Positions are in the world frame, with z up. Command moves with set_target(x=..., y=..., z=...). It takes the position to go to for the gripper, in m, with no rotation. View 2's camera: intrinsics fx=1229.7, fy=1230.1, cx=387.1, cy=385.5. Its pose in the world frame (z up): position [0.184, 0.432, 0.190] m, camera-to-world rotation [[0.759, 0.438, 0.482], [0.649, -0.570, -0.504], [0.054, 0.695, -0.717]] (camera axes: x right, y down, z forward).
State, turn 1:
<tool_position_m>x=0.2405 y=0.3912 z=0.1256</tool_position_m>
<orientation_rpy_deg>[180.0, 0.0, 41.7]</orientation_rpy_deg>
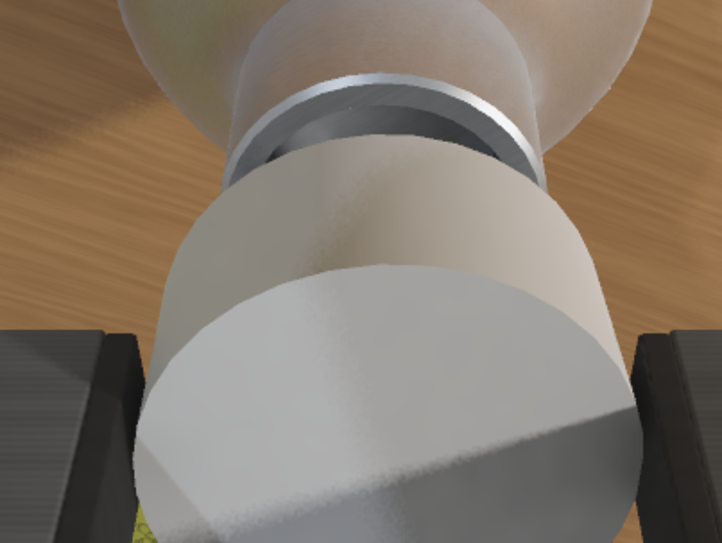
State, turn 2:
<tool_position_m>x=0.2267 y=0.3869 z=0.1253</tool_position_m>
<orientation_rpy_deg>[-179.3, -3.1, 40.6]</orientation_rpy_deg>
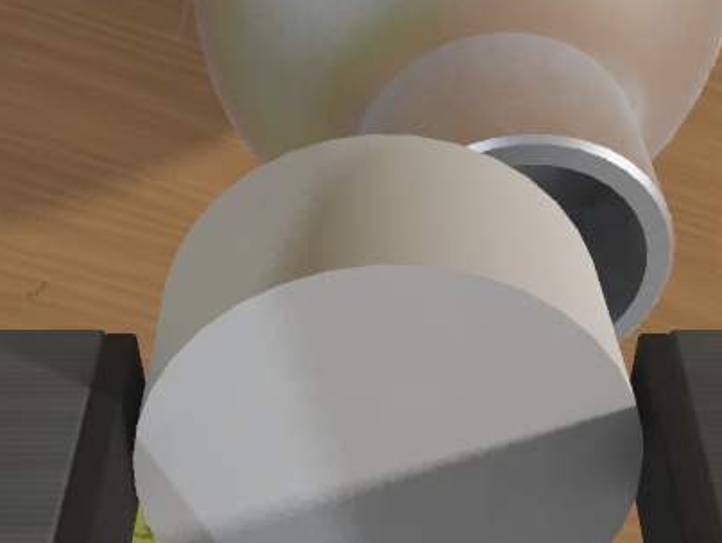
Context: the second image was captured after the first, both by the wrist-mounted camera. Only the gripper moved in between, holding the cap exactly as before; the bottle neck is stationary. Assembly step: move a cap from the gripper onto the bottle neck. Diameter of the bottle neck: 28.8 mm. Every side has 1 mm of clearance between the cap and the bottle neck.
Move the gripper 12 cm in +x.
set_target(x=0.3467, y=0.3869, z=0.1253)
